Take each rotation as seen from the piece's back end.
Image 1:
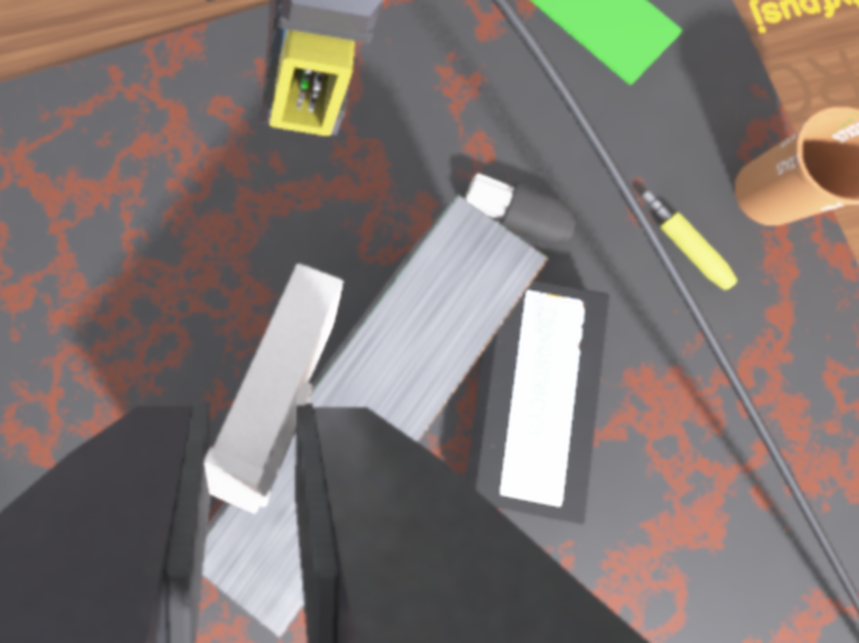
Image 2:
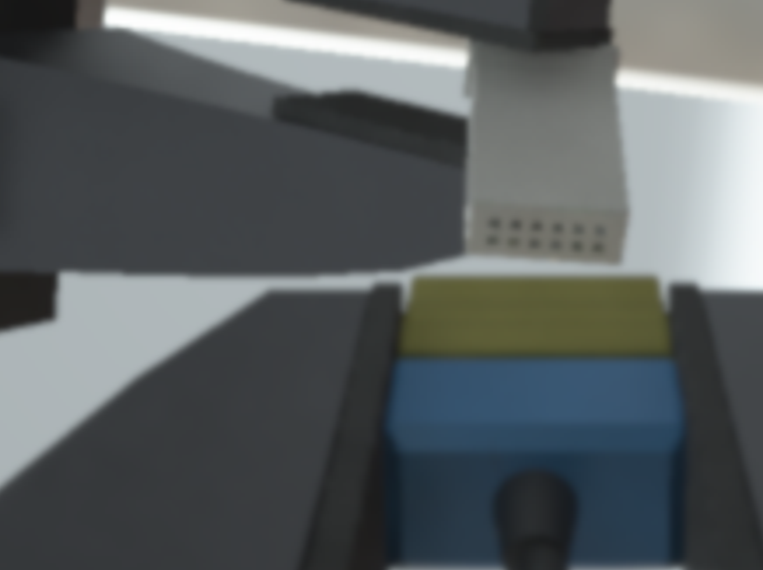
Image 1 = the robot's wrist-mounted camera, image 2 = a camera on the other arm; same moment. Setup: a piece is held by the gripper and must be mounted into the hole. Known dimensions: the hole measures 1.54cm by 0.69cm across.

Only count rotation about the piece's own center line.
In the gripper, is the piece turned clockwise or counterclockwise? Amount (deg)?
1° clockwise
